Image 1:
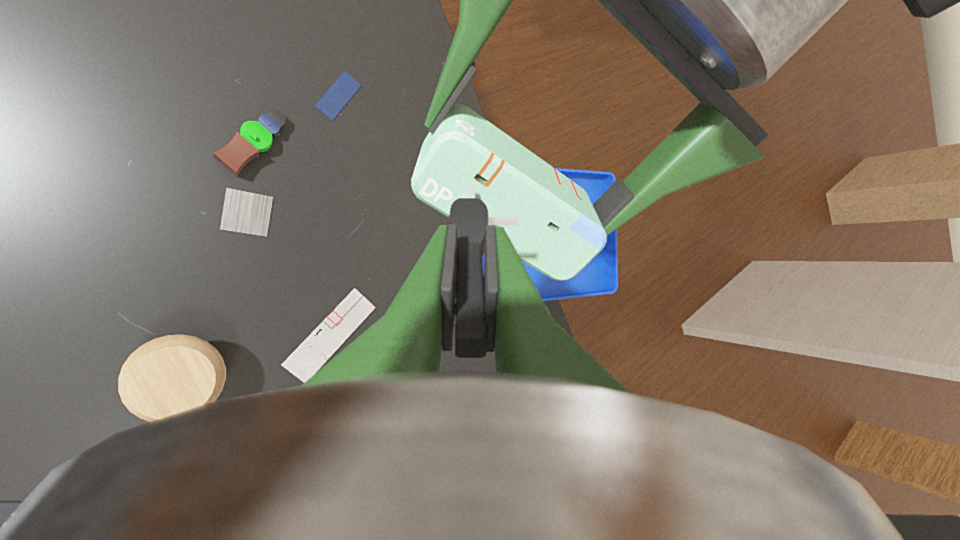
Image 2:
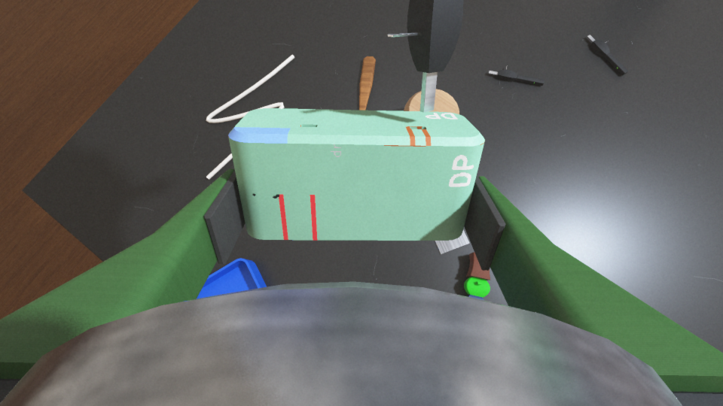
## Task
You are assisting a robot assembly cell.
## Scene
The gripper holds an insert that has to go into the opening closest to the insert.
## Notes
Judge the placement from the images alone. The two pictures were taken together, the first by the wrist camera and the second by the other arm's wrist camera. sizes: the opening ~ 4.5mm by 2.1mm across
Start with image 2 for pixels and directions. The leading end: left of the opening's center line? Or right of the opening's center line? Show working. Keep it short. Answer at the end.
Leading end at (426, 110), opening at (418, 127)
Gap along the axis ≈ 3.8 mm
Pushed straight in, it lands at (425, 124)
Its miss has a component of 6.4 px right
Scale that way ≈ 3.6 px/mm
Offset = 6.4 / 3.6 = 1.8 mm
=> Right
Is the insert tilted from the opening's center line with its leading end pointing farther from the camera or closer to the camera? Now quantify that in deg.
0°
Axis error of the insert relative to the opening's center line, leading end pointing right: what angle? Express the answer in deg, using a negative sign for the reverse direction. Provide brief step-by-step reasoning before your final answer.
Leading end at (426, 110)
20 mm back along its center line: (433, 29)
If it were straight, that would be at (437, 30)
The difference has a component of 4.0 px left
At about 4.11 px/mm, that's 4.0 / 4.11 = 1.0 mm
Its tail end leans asin(1.0 / 20) = 3° that way, so its leading end points right
=> +3
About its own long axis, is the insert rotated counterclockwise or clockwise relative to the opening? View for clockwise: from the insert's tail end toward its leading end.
Counterclockwise
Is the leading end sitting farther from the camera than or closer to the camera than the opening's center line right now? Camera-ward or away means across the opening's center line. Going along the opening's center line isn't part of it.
Farther
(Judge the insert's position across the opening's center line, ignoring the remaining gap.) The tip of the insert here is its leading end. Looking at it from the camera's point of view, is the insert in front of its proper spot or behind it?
behind
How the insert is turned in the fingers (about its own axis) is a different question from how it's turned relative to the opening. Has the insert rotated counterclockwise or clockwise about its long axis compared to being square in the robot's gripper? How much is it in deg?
0°
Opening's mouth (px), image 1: (480, 179)
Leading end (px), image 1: (468, 188)
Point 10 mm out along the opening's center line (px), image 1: (481, 193)
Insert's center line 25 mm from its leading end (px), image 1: (468, 231)
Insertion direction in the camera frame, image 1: [0.00, -0.58, 0.82]
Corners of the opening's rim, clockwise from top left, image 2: (409, 126), (425, 126), (426, 129), (410, 129)
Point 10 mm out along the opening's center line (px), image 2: (422, 90)
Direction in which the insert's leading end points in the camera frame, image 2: [0.02, 0.86, 0.51]
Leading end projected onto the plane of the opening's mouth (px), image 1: (468, 183)
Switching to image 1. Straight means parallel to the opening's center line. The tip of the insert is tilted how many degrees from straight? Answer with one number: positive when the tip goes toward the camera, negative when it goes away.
+2°
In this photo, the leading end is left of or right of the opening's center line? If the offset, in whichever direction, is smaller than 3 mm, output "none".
Left
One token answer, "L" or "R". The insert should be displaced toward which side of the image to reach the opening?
R
